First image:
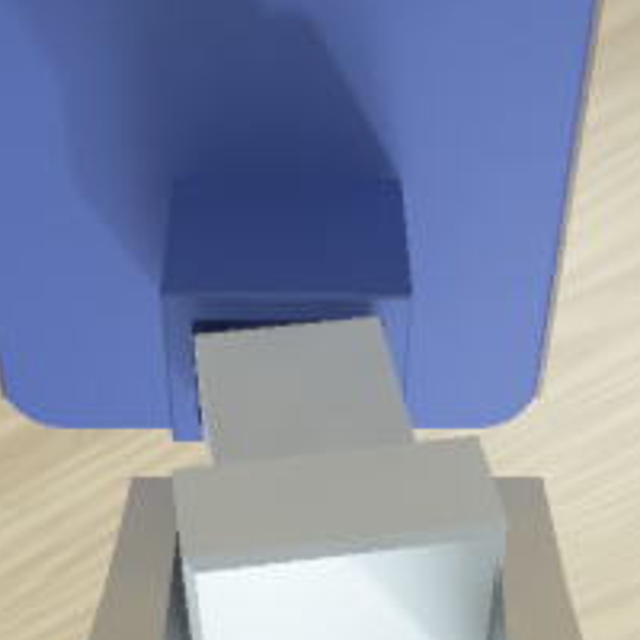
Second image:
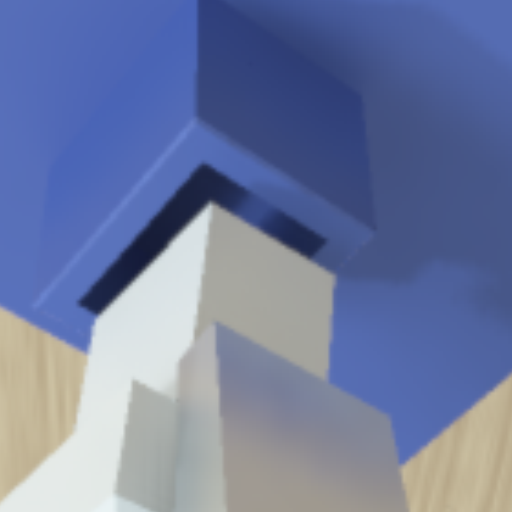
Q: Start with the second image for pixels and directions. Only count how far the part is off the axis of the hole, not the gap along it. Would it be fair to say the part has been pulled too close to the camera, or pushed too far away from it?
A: pushed
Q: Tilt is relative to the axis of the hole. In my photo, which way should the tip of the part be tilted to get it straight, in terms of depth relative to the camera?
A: Away from the camera
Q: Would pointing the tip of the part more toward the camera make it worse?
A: Yes
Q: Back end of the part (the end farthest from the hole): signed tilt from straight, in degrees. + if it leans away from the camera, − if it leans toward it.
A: 6°
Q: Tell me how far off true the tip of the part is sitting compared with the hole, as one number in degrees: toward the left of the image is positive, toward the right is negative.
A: -5°
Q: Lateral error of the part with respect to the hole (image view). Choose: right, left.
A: Right
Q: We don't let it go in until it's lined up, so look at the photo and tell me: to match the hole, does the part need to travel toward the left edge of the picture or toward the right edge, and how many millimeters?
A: Toward the left edge, 1 mm
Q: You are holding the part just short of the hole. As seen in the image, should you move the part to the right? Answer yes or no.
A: No
